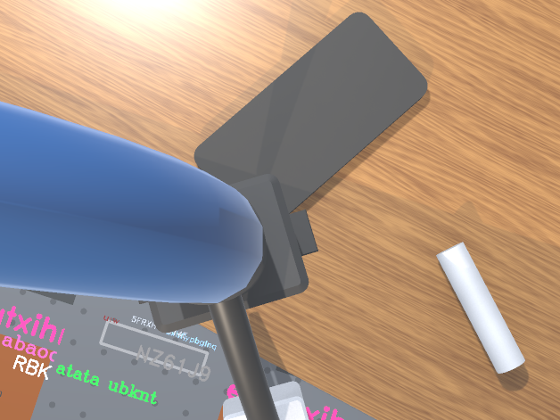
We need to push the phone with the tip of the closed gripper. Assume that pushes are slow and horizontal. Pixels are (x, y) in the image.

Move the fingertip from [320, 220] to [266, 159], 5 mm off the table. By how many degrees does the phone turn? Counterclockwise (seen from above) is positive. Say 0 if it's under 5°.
-23
